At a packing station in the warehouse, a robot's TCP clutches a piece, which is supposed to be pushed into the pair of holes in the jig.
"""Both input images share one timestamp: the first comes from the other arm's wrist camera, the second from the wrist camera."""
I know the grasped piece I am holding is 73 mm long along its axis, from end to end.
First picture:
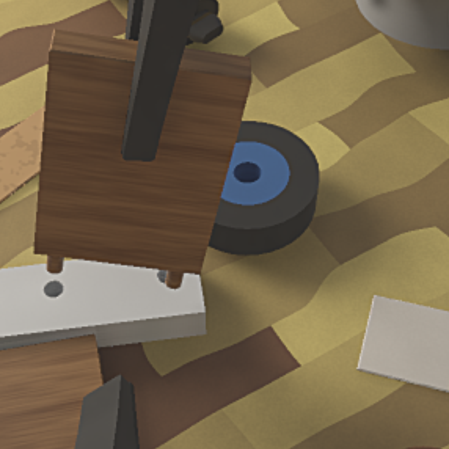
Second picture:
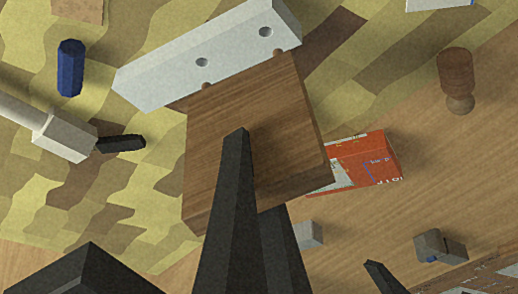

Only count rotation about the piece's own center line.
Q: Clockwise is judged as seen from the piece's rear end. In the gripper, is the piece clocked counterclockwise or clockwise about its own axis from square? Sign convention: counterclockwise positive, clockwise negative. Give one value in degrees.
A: -8
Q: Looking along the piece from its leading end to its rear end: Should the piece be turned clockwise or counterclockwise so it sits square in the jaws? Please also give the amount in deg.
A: clockwise, 8 deg
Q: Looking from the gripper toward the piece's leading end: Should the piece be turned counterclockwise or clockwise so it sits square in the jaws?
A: counterclockwise
